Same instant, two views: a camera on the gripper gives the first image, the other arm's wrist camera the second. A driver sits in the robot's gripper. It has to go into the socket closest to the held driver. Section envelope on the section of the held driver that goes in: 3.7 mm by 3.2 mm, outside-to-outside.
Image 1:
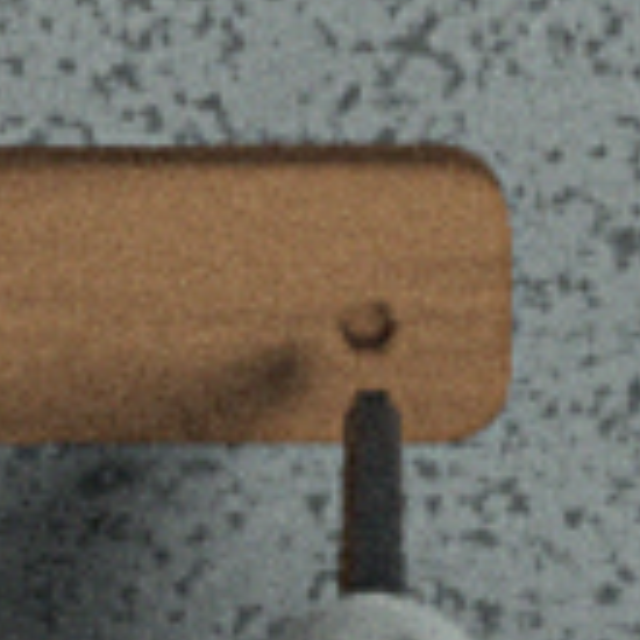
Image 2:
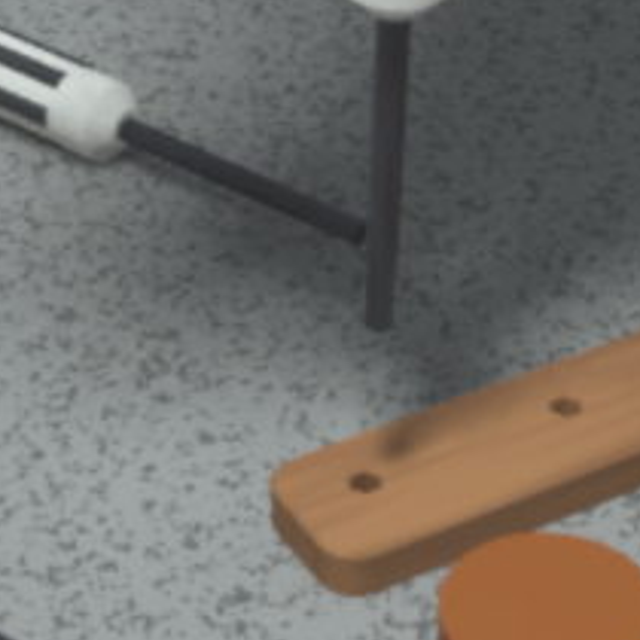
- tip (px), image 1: (372,415)
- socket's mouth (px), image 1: (367,330)
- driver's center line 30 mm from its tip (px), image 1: (372,592)
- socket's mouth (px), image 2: (365,480)
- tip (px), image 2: (378,324)
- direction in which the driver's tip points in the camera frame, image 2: [-0.03, 0.78, 0.62]
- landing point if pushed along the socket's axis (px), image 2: (376,492)
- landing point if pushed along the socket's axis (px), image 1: (368,292)
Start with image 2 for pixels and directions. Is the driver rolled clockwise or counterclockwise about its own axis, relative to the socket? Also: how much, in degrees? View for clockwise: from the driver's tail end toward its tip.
0 deg
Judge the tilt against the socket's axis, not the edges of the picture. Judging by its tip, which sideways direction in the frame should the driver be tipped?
Right
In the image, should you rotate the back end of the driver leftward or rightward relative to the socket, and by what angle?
Leftward, 2°
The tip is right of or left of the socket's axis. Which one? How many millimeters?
right, 1 mm
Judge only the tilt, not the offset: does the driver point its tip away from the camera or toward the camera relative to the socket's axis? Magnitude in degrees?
away, 1 deg
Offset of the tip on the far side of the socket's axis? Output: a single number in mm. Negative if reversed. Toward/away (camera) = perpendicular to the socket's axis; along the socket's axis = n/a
-2
